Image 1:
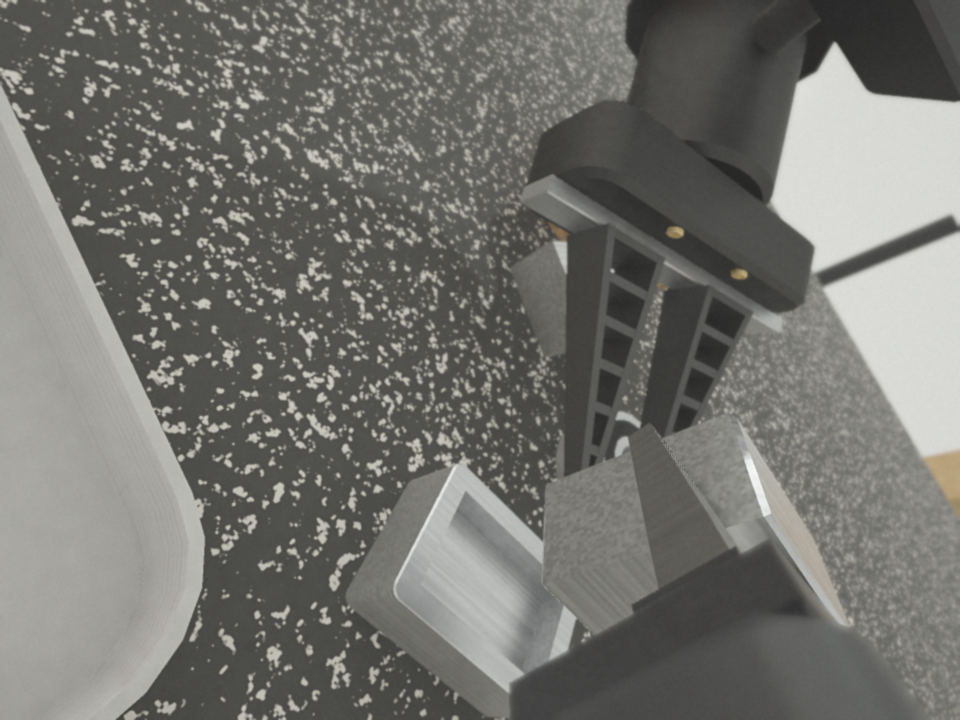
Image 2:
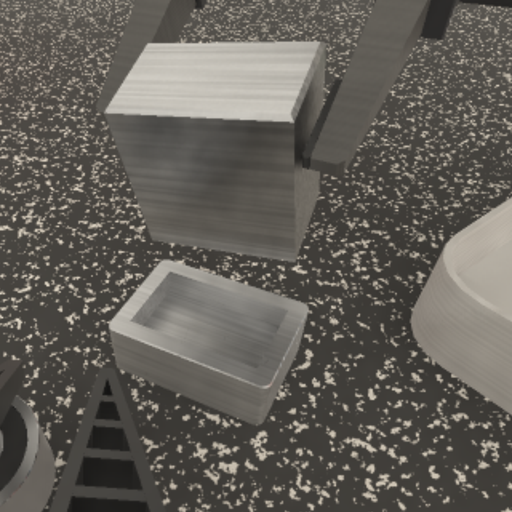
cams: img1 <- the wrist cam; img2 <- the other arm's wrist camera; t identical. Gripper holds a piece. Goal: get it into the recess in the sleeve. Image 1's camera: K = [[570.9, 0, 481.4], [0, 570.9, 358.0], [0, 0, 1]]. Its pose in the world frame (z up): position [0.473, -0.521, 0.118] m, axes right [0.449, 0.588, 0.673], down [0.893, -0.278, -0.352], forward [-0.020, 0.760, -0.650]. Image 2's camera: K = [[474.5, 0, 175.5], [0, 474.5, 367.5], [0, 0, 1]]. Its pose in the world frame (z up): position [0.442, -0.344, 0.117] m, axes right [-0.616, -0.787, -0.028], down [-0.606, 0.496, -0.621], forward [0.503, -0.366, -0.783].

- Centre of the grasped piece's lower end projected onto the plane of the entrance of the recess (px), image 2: [227, 308]
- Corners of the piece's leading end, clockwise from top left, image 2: [184, 185], [314, 199], [292, 261], [157, 240]
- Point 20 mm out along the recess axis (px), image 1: [560, 579]
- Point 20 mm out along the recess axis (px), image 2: [211, 269]

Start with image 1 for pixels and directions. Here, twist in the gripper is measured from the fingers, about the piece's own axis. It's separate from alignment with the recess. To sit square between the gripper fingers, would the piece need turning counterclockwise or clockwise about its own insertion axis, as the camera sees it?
Clockwise

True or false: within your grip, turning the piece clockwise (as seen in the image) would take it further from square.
False
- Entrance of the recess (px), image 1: [502, 587]
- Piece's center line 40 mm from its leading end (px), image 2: [212, 84]
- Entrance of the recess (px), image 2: [209, 315]
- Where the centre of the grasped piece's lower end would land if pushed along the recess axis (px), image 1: [485, 599]

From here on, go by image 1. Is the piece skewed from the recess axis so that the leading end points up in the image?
No

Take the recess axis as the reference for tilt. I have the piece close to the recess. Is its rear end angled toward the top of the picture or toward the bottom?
Top
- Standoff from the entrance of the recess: 35 mm
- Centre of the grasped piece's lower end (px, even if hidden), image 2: [234, 220]
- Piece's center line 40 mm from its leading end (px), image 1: [784, 531]

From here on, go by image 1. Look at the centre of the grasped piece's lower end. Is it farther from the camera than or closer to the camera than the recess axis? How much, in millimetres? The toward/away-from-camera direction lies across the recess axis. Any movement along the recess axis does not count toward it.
Closer, 7 mm

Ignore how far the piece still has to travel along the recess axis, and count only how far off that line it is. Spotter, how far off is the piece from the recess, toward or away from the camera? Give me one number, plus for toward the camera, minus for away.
+7 mm

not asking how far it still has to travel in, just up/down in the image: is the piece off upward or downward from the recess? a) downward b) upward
a

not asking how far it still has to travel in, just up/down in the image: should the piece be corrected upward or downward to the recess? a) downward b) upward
b
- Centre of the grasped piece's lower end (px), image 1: [594, 586]

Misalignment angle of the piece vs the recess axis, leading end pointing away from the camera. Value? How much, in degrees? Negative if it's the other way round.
-12.8

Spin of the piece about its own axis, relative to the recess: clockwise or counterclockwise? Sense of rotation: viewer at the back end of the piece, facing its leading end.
Counterclockwise

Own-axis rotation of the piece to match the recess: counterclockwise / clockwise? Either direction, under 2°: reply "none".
Clockwise

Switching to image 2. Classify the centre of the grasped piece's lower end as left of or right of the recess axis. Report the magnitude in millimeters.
Right, 6 mm
